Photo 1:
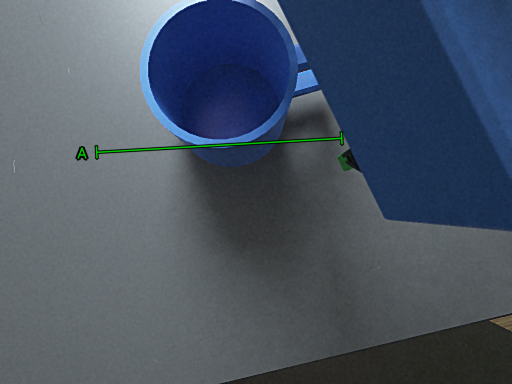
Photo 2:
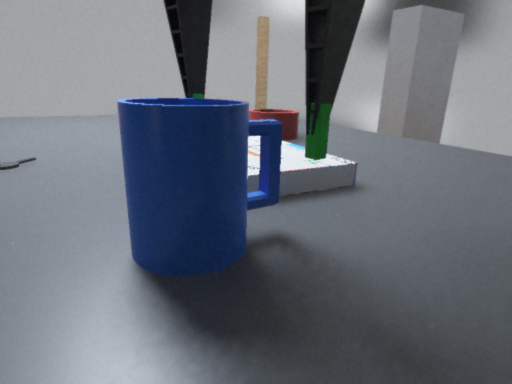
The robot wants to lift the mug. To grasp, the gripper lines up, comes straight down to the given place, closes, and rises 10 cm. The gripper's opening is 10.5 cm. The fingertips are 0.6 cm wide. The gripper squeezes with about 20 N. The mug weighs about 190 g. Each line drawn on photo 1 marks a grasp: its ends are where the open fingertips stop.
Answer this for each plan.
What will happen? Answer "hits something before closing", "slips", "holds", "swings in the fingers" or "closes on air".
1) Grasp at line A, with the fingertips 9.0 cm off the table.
closes on air
